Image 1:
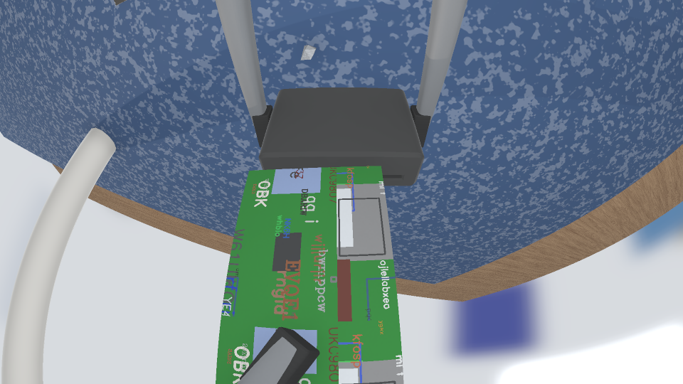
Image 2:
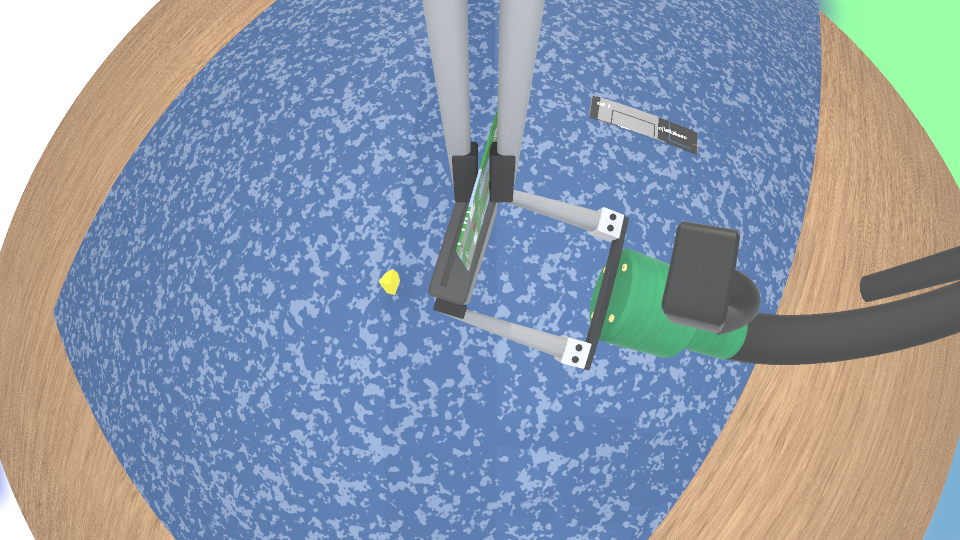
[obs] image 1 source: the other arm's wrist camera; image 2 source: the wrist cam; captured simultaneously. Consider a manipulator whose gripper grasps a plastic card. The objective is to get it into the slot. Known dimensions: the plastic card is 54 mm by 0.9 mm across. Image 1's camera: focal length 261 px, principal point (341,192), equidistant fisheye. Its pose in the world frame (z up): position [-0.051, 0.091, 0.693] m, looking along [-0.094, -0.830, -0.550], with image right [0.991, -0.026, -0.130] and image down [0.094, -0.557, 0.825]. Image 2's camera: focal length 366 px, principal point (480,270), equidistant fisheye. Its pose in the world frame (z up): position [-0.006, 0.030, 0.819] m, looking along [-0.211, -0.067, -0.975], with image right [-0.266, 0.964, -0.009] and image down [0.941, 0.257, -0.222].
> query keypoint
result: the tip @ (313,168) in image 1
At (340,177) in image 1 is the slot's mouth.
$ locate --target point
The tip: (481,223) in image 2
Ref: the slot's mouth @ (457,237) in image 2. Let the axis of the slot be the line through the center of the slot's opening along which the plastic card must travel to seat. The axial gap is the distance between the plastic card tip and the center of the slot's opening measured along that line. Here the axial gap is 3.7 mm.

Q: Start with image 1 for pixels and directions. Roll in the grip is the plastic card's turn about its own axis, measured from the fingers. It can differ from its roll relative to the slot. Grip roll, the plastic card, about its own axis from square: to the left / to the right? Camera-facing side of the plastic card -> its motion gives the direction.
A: Right
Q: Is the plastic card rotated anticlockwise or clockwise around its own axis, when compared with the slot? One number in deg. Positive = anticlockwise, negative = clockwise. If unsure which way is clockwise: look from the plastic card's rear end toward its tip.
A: 1
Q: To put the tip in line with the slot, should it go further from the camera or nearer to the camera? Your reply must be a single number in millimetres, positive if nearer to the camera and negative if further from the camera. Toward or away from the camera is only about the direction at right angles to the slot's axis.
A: -9.8
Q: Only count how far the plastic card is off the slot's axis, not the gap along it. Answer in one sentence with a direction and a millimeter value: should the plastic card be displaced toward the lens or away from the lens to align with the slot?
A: It should be displaced 9.8 mm away from the lens.
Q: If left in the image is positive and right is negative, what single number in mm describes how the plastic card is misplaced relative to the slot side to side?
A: +11.4 mm
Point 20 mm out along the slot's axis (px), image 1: (340,217)
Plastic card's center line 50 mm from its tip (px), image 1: (306,294)
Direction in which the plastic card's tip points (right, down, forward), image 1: [-0.02, -0.81, 0.59]
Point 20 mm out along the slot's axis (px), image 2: (455,230)
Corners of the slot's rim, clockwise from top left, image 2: (470,190), (474,192), (445,285), (441,284)
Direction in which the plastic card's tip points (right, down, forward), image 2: [0.01, 0.07, 1.00]
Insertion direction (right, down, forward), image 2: [0.01, 0.09, 1.00]
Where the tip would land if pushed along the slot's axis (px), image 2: (481,224)
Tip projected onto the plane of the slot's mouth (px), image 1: (313,161)
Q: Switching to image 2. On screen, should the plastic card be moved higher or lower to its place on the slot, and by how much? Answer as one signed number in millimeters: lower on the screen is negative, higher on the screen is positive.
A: -7.2 mm
